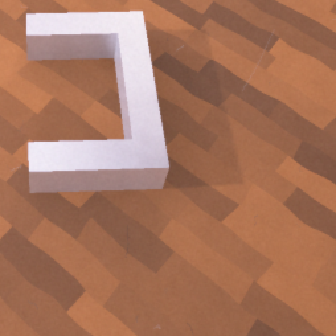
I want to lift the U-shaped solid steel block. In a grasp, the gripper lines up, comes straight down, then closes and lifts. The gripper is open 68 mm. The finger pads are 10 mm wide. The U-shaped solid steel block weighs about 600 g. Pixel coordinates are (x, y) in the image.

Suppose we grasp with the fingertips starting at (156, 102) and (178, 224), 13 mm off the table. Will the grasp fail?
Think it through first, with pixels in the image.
Way in: a finger hits the U-shaped solid steel block at (149, 85).
Answer: Yes
